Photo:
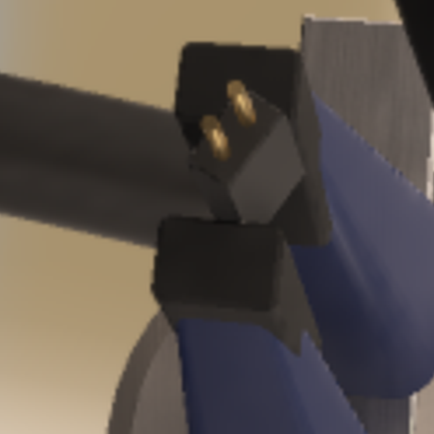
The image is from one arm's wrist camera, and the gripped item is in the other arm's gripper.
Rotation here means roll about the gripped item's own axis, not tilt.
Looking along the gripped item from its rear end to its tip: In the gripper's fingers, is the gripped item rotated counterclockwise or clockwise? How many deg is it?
30° counterclockwise
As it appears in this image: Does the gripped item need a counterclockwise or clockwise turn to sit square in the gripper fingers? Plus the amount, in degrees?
30° counterclockwise
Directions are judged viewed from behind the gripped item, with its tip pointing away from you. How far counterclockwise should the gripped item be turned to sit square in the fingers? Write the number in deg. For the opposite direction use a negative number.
-30
